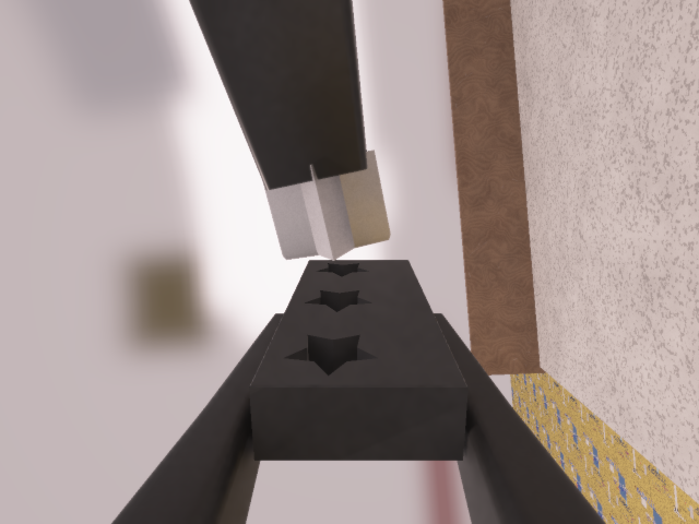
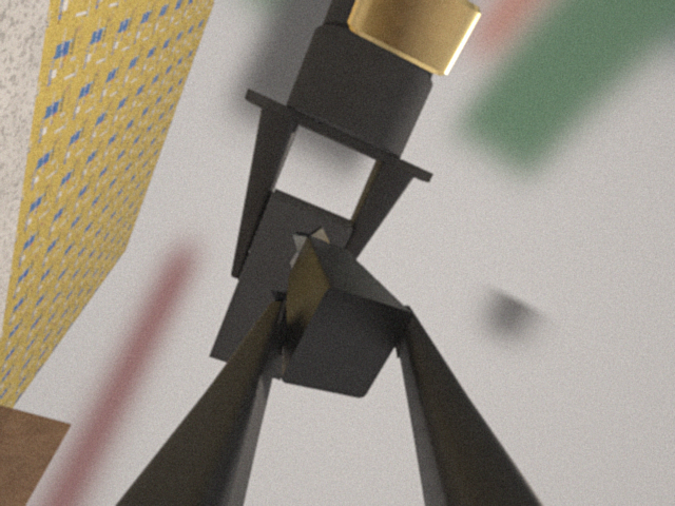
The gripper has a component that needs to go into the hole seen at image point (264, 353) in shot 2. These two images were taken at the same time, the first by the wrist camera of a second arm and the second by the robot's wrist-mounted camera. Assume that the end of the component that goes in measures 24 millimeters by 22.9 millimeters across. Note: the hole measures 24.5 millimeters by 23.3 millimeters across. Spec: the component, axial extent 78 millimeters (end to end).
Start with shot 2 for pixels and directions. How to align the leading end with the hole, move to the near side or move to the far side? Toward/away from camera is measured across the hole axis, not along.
Far side
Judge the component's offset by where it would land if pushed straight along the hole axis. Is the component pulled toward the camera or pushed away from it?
pulled
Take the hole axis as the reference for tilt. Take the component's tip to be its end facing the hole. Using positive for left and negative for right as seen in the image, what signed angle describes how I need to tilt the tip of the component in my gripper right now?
-12°
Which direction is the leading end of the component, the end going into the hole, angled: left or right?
left
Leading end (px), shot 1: (338, 246)
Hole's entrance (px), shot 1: (342, 268)
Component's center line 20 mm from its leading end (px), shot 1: (317, 156)
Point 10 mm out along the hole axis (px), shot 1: (342, 247)
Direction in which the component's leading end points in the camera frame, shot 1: [0.21, 0.94, 0.27]
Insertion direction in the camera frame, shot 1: [0.00, 0.97, 0.25]
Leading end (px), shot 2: (311, 249)
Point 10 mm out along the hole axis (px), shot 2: (261, 362)
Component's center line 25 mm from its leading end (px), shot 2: (320, 272)
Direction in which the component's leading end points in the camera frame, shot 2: [-0.23, -0.43, 0.88]
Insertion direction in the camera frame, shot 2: [-0.03, -0.38, 0.92]
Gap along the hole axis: 30.5 mm
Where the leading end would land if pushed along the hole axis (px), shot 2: (314, 229)
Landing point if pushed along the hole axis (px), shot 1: (339, 368)
